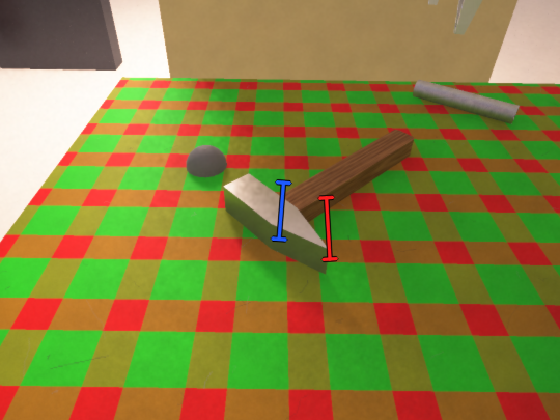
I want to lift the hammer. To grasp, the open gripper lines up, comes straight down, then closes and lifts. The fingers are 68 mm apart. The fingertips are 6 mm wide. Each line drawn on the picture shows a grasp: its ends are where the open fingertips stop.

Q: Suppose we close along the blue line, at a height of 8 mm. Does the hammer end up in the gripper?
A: No.
